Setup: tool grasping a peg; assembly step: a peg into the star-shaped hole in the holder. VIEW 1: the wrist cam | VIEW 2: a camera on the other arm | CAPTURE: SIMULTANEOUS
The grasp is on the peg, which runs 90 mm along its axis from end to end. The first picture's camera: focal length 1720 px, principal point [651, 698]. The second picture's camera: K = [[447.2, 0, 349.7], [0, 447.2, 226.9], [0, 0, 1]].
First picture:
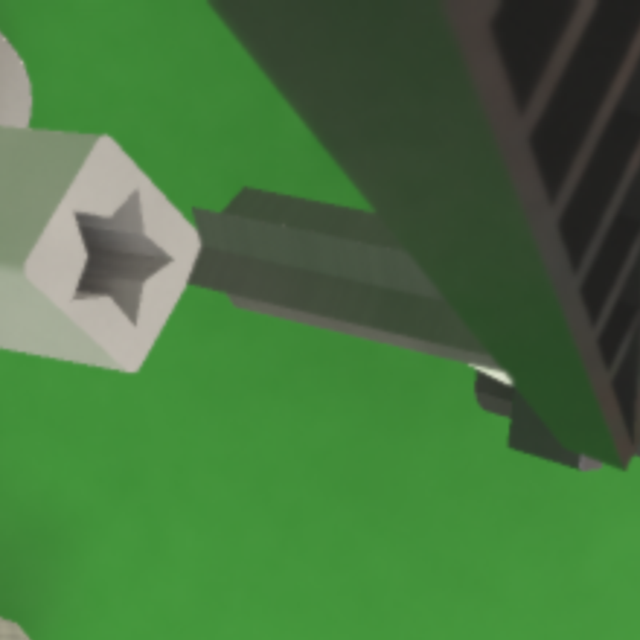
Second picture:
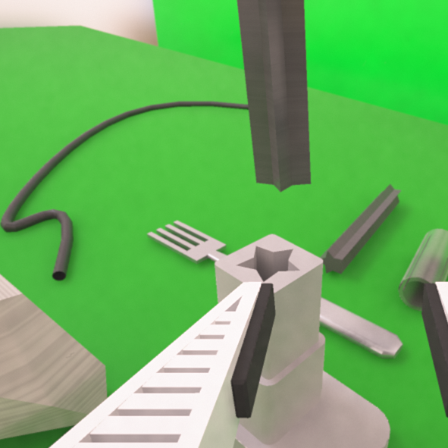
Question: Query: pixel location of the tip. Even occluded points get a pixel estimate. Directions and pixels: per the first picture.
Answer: [225, 246]
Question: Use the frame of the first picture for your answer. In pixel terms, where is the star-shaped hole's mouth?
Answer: [119, 257]
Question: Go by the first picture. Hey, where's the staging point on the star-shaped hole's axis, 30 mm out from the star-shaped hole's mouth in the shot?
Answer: [306, 283]
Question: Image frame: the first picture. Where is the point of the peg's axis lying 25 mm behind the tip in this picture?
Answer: [400, 285]
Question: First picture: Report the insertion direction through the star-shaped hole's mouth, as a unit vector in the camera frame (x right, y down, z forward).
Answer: [-0.85, -0.22, 0.48]
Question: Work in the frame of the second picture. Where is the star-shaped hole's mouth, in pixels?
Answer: [270, 262]
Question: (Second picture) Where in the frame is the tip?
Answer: [284, 179]
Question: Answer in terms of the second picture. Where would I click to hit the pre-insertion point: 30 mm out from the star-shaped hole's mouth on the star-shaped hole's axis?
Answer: [268, 154]
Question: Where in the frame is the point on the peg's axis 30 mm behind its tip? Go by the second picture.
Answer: [275, 51]
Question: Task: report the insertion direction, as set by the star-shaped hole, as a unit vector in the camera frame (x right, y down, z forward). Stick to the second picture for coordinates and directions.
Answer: [-0.08, 0.86, 0.50]
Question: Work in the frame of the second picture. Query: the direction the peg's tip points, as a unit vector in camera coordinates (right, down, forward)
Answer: [-0.01, 0.86, 0.52]
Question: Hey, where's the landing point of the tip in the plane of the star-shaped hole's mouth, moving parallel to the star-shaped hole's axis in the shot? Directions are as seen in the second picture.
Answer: [284, 253]
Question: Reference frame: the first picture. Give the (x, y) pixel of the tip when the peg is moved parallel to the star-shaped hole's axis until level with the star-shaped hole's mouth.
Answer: [90, 228]
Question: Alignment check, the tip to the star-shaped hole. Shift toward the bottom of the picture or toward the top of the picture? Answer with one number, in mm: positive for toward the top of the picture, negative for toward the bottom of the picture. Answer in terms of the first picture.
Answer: -3
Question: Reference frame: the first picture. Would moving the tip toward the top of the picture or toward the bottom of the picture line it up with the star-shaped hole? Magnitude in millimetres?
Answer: Down, 3 mm
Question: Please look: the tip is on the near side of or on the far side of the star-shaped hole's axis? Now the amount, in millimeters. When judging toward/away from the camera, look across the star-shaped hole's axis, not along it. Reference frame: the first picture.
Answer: Near side, 5 mm
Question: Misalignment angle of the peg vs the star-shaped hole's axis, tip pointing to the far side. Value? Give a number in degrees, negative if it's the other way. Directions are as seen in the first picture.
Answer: -1
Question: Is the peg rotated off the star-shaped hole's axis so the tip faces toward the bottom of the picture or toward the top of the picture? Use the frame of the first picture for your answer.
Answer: Up
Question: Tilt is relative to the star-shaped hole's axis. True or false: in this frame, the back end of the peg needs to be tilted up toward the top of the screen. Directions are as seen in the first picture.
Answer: True
